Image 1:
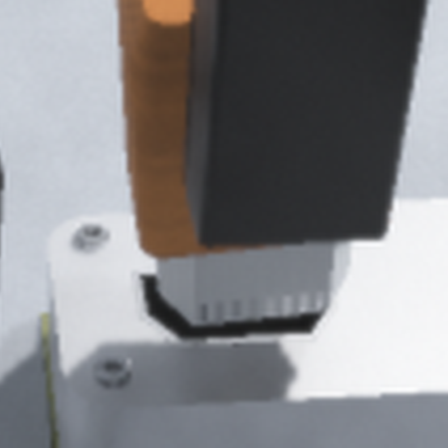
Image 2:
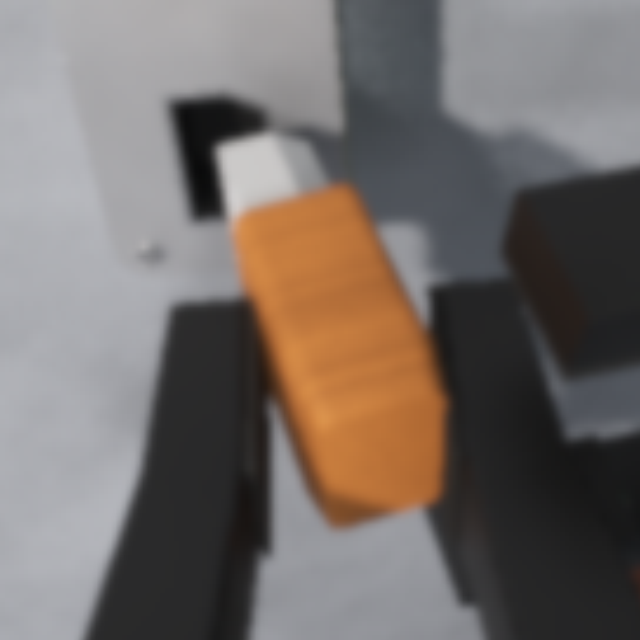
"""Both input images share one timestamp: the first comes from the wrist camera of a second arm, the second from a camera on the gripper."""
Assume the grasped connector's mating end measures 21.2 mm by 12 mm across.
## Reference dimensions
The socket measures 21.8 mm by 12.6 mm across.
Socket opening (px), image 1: (237,303)
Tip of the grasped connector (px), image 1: (252,275)
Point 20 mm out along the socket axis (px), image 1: (248,161)
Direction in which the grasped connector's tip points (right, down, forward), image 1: [0.03, 0.62, 0.79]
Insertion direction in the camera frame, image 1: [-0.03, 0.80, 0.59]
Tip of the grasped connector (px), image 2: (269,192)
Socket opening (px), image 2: (224,159)
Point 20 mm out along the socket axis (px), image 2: (221,250)
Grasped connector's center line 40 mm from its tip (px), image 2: (364,419)
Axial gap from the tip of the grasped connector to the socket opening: 9 mm
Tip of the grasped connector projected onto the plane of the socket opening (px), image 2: (269,154)
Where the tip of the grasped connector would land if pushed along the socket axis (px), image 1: (247,337)

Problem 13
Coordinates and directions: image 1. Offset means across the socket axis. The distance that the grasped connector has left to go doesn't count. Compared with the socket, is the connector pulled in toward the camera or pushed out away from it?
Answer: Pulled in

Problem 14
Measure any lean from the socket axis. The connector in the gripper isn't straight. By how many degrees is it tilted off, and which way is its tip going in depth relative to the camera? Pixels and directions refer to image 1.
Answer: 16°, tip away from the camera

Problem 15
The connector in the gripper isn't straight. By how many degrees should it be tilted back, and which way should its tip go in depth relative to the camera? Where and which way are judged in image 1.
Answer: 16°, tip toward the camera

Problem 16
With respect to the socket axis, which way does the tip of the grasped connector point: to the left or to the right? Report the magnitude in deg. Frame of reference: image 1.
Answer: Right, 2 degrees
